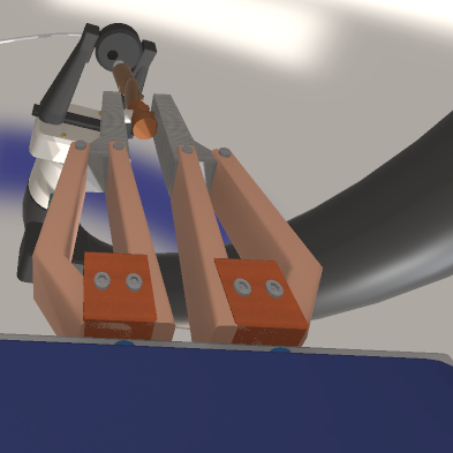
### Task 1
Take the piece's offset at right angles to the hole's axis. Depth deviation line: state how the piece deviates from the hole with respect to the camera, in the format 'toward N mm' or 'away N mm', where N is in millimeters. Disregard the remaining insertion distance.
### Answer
toward 2 mm

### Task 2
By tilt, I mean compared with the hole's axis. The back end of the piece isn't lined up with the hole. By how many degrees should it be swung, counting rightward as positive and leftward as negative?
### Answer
-6.2°

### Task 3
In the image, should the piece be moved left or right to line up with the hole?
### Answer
Left
